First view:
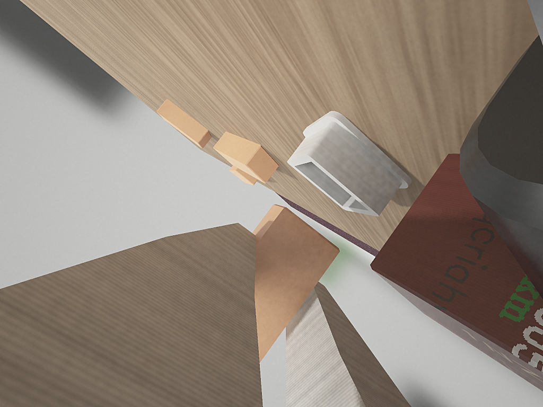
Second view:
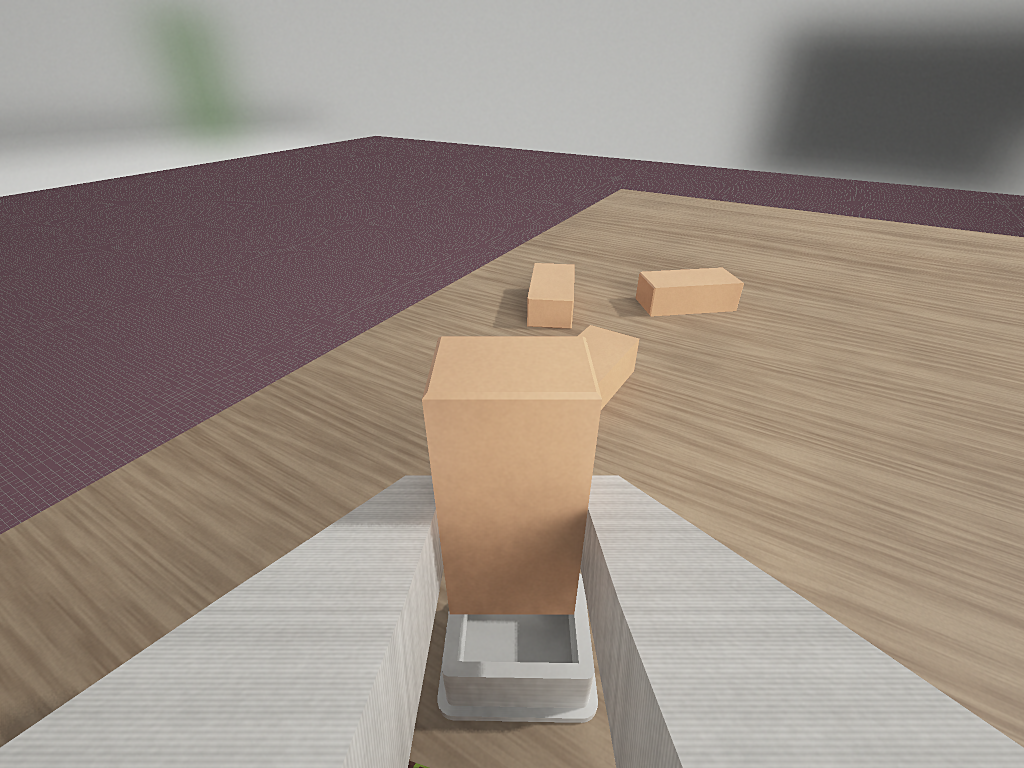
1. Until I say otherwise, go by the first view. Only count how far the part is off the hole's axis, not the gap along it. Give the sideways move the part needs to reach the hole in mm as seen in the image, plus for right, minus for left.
-1 mm
